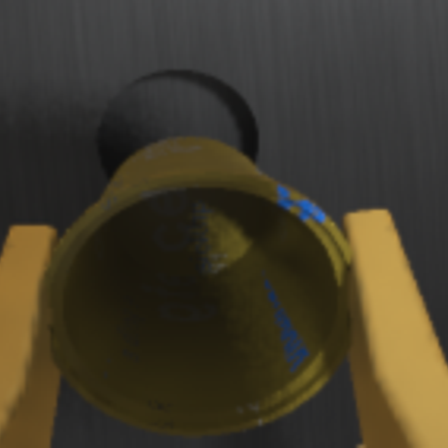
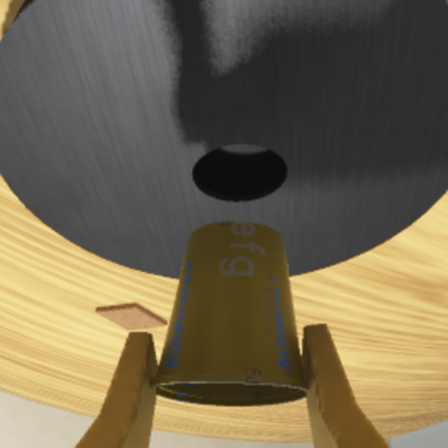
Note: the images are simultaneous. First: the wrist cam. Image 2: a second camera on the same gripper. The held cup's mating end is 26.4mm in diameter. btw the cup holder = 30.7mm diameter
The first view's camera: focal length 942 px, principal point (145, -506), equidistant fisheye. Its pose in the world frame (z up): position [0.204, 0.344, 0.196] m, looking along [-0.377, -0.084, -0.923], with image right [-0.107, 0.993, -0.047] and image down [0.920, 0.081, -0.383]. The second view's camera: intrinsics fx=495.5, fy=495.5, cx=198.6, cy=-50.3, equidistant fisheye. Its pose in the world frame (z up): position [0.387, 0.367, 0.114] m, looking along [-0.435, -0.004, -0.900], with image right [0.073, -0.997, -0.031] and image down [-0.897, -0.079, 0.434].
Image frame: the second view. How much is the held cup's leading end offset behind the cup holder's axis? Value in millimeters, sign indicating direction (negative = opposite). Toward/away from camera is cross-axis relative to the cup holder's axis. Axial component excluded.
-3.7
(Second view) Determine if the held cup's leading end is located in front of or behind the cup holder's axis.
In front
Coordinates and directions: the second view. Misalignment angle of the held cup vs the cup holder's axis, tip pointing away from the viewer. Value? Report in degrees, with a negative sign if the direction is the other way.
-3
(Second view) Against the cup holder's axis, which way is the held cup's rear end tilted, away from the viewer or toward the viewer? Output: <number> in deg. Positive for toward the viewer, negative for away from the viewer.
-3
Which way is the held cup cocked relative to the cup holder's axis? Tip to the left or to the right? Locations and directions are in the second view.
Right
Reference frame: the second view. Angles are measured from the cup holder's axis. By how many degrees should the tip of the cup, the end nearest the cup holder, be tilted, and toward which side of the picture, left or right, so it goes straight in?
3° to the left
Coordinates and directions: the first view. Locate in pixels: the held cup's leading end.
(187, 209)
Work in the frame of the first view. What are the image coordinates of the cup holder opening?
(178, 143)
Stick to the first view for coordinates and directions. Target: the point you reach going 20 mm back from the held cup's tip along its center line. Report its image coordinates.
(192, 248)
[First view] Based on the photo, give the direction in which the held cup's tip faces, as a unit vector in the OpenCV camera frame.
[0.00, 0.43, 0.90]
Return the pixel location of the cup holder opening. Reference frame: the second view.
(239, 175)
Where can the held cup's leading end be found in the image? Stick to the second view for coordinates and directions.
(236, 243)
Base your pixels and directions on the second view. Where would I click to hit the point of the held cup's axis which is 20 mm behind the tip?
(233, 308)
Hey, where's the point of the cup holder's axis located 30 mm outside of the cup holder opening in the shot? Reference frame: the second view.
(242, 254)
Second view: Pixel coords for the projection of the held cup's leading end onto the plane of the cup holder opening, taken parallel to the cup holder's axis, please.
(234, 168)
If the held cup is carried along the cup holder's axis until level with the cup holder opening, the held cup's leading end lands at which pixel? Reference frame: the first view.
(187, 161)
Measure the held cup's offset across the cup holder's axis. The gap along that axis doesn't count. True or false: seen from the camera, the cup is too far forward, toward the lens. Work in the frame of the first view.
False
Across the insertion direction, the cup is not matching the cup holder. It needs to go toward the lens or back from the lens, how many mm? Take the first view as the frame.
Toward the lens, 3.6 mm.
